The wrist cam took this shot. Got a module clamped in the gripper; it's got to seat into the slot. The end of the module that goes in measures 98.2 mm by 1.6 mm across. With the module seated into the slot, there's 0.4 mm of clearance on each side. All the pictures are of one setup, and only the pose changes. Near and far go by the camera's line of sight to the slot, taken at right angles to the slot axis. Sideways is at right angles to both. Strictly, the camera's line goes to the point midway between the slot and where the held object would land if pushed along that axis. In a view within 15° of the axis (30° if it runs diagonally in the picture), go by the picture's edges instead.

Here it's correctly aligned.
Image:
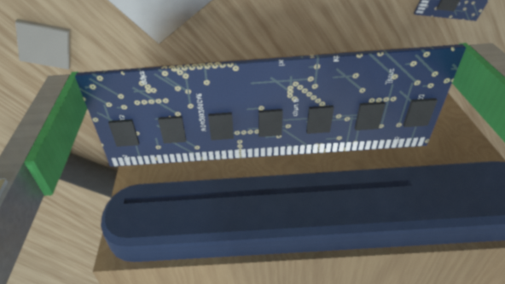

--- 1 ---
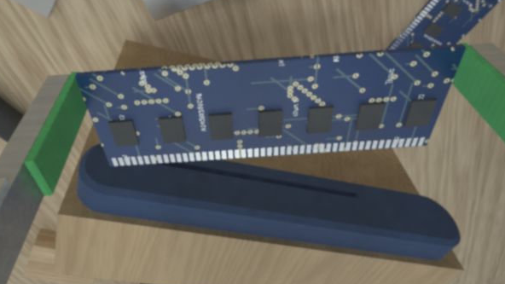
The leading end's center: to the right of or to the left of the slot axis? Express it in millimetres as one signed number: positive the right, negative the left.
+4.7
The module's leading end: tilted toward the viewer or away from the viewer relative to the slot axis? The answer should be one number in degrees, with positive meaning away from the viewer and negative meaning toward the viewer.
+11
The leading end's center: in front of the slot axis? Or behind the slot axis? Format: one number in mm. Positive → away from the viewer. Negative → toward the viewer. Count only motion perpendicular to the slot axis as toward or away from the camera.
-9.9
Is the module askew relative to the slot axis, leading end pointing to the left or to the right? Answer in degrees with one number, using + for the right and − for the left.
+17
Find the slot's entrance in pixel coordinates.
[240, 175]
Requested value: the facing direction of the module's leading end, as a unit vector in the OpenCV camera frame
[0.07, 0.80, 0.60]
